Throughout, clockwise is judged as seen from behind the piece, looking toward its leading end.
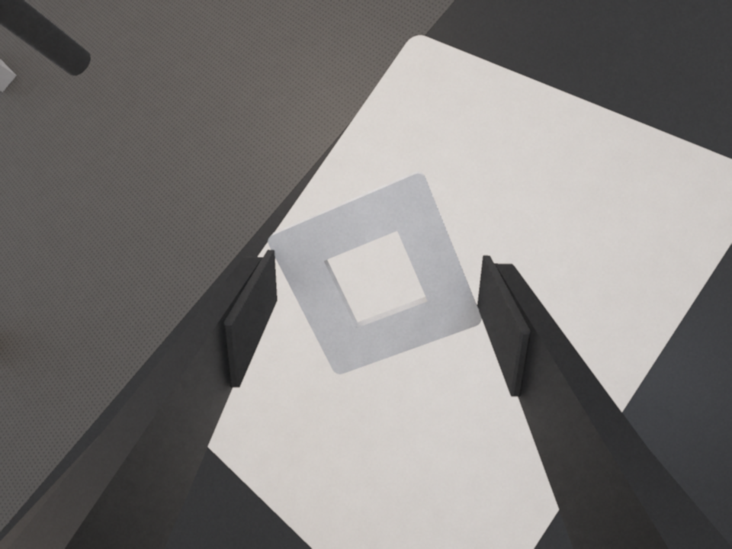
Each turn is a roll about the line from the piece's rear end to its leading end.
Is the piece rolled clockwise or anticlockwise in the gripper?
anticlockwise
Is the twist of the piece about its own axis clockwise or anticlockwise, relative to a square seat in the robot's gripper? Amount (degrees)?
25° anticlockwise
